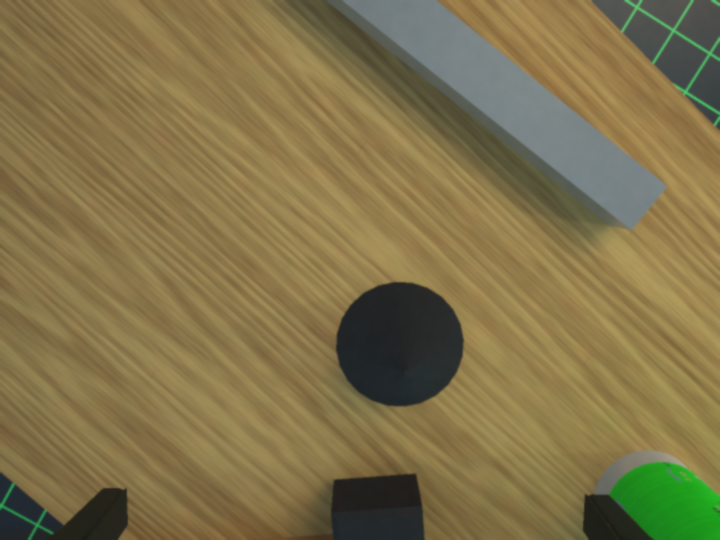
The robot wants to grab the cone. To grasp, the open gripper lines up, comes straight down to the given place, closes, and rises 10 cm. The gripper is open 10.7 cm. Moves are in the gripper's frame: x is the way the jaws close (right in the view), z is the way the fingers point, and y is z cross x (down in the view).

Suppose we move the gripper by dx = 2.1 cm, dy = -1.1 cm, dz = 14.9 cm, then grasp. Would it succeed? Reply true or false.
false

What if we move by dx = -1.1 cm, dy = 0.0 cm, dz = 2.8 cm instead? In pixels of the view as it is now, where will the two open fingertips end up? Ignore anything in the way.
[121, 458] and [511, 463]

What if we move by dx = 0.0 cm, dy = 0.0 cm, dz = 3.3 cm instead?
[166, 451] and [546, 456]

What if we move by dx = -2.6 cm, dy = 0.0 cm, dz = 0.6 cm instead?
[27, 493] and [467, 499]
